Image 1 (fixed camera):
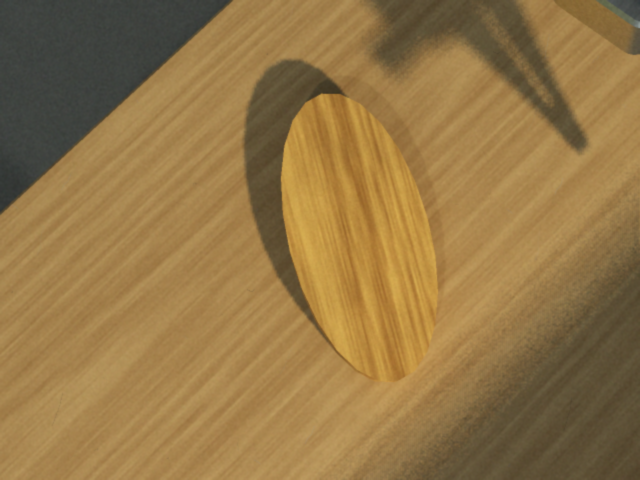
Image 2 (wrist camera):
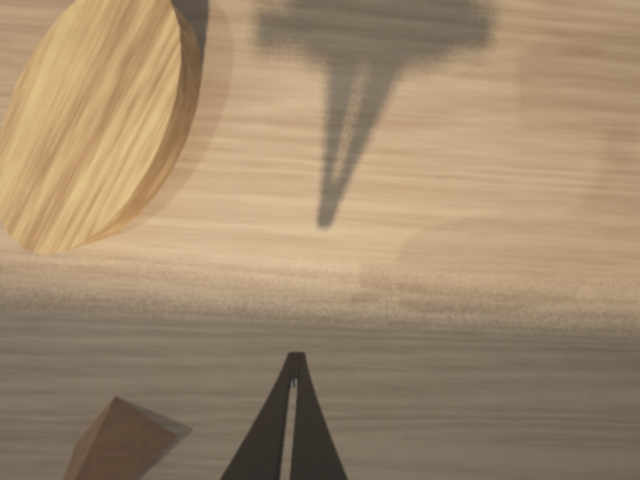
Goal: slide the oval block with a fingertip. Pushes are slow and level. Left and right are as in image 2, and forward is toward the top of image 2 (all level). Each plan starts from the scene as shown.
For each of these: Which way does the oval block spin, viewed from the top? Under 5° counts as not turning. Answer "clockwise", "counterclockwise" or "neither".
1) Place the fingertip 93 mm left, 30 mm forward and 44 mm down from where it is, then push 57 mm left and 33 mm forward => clockwise
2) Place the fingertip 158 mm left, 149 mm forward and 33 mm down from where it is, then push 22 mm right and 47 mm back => counterclockwise
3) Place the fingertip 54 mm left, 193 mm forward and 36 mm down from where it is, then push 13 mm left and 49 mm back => clockwise
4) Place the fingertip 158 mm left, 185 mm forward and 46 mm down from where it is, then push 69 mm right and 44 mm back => clockwise
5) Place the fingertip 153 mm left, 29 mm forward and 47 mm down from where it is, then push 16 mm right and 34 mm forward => neither
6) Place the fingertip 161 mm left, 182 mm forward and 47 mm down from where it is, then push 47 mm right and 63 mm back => neither
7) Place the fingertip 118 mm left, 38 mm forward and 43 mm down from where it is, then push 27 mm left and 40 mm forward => clockwise
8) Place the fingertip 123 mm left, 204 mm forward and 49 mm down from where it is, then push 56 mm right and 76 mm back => clockwise
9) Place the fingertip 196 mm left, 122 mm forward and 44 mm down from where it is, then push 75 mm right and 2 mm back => neither
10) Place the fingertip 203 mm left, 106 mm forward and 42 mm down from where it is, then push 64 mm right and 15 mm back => counterclockwise
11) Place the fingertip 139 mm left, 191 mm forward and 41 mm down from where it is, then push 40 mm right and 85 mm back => clockwise
